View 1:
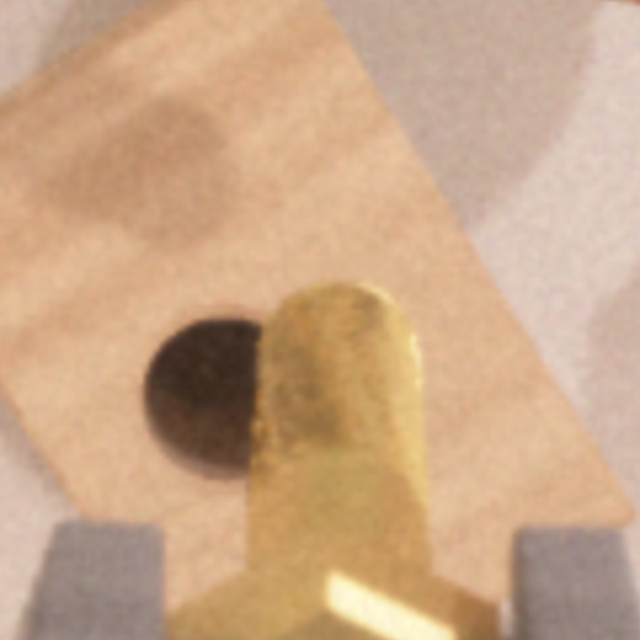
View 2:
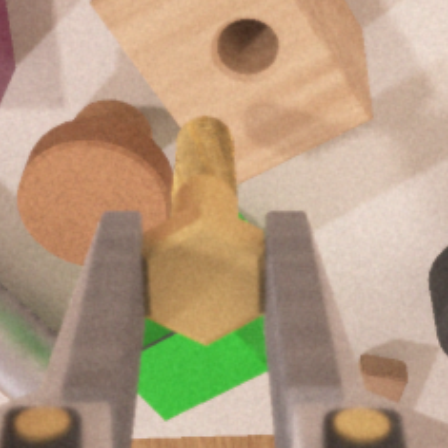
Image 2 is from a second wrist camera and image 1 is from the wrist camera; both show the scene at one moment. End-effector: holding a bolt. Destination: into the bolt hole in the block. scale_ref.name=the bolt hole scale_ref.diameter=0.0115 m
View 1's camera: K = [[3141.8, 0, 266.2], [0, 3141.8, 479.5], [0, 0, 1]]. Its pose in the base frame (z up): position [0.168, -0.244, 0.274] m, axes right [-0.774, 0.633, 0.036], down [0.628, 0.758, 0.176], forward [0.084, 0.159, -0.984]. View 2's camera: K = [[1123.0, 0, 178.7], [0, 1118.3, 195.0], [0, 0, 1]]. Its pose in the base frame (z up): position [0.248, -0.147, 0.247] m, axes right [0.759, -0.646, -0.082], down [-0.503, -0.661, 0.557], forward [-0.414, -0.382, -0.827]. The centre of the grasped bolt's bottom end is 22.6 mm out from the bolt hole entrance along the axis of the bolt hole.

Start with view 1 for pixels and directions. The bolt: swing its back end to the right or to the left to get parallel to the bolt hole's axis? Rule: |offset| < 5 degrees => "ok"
ok
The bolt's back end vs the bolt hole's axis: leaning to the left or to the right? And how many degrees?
left, 3.4 degrees
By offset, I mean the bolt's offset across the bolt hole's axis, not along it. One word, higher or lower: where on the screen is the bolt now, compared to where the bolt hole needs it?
higher
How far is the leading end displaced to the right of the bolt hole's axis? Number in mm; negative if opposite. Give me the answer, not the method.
6
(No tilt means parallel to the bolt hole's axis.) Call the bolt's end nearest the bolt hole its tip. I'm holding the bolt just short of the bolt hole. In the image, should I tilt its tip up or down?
Down
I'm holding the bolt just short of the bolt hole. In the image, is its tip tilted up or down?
Up
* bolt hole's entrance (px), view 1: (225, 401)
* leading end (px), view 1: (339, 352)
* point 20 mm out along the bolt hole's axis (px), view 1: (232, 450)
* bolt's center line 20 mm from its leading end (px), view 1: (338, 474)
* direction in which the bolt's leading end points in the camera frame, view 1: [0.02, -0.38, 0.93]
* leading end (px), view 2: (205, 142)
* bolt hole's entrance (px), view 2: (247, 49)
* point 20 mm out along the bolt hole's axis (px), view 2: (244, 102)
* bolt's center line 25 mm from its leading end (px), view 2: (204, 197)
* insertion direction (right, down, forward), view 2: [0.08, -0.56, 0.83]
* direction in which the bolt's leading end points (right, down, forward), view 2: [0.02, -0.38, 0.93]
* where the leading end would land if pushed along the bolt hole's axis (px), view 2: (212, 79)
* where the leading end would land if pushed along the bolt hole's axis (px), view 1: (319, 307)
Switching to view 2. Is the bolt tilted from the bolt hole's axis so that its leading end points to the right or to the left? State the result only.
left
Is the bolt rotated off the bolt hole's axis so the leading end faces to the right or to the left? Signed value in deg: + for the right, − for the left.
-2.5
